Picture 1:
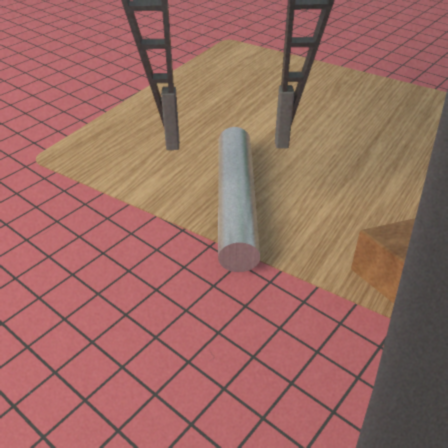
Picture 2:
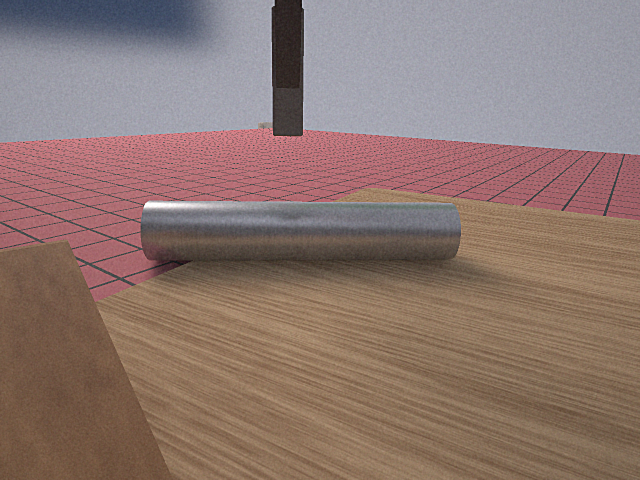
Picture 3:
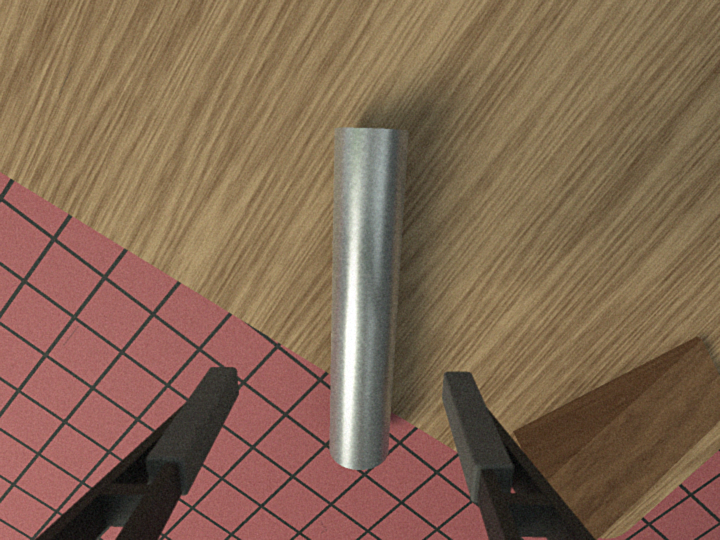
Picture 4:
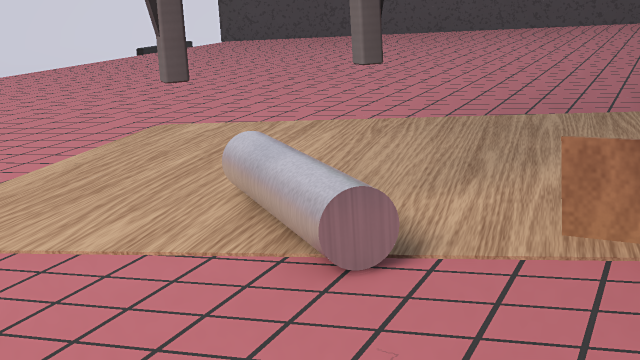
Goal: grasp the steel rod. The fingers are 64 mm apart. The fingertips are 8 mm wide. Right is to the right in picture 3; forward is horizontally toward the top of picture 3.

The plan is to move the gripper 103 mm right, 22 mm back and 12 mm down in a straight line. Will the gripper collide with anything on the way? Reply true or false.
false
